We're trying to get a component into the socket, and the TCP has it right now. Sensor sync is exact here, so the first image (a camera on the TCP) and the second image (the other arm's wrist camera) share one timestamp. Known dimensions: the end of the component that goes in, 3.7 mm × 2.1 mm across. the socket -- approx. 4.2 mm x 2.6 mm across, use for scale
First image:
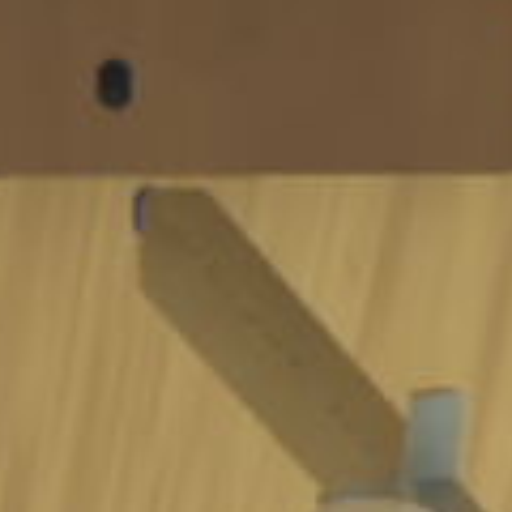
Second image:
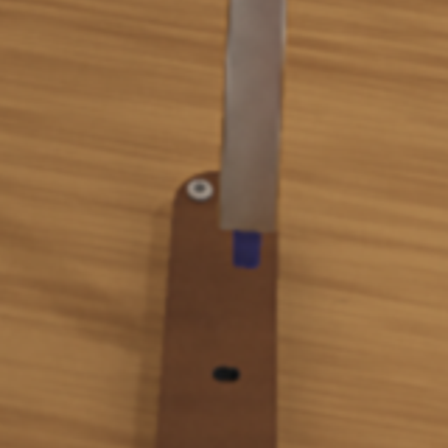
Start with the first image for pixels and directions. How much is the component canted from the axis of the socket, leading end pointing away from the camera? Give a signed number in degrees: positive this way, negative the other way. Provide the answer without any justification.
-2
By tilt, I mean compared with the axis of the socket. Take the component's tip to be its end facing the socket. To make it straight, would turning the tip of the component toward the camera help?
No
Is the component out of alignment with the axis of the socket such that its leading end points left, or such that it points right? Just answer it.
left
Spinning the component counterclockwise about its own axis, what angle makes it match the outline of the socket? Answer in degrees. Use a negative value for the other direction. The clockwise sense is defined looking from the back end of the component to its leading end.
+2
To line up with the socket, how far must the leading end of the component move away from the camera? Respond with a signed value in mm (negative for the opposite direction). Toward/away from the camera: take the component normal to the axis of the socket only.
-2.5
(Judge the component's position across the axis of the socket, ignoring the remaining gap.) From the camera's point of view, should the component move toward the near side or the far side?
Toward the near side.
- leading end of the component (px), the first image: (145,209)
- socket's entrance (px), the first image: (114,84)
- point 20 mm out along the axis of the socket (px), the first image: (123,156)
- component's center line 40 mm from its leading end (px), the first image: (351,441)
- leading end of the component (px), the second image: (245,263)
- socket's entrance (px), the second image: (226,374)
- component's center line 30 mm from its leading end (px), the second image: (256,34)
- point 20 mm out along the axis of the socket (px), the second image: (227,293)
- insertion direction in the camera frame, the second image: [-0.08, 0.47, 0.88]
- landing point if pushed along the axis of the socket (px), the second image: (242,367)
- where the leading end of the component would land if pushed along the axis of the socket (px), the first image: (131,113)
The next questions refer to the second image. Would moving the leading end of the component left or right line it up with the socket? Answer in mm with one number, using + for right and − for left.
-2.4
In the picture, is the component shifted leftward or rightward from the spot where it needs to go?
It's shifted rightward.
